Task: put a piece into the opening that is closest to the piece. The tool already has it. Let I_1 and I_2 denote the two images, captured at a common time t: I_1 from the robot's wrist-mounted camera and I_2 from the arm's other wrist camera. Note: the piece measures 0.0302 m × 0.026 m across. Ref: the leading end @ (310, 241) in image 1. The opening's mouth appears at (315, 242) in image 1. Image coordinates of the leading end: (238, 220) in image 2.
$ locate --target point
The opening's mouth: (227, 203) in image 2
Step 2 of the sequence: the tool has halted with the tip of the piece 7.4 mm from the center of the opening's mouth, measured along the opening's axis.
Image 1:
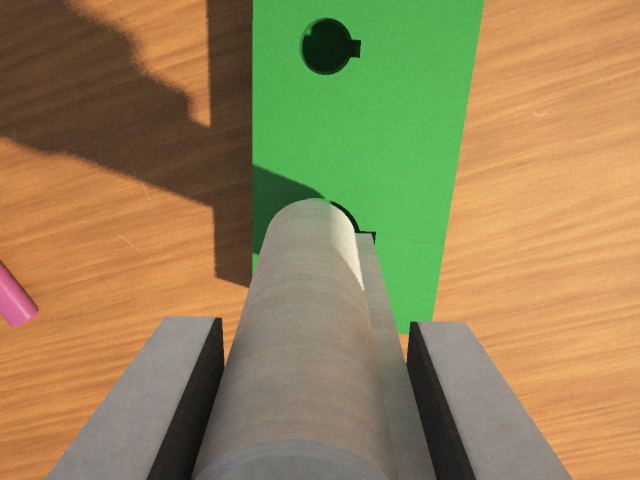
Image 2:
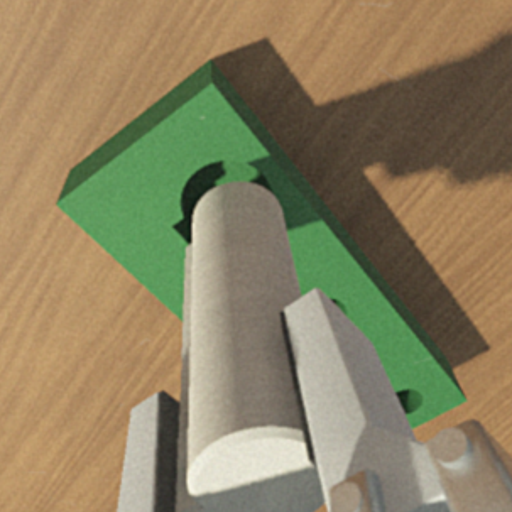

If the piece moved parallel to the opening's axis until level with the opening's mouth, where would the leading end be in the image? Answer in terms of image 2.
(236, 207)
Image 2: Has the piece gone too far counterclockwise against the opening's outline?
Yes
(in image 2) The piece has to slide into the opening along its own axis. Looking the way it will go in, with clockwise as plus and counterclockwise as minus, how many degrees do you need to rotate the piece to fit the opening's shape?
+2°
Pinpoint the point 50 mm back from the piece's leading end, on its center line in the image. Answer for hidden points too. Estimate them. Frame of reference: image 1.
(304, 340)
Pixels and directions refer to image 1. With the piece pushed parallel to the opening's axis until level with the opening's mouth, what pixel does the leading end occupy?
(311, 232)
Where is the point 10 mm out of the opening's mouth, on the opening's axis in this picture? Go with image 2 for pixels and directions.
(228, 220)
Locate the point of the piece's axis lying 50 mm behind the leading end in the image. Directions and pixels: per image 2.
(249, 332)
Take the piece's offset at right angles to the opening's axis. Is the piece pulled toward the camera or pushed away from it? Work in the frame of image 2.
pushed
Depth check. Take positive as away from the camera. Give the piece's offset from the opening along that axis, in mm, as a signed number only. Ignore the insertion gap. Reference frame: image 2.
+1.8
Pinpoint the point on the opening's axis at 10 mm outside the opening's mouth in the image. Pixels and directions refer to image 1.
(314, 255)
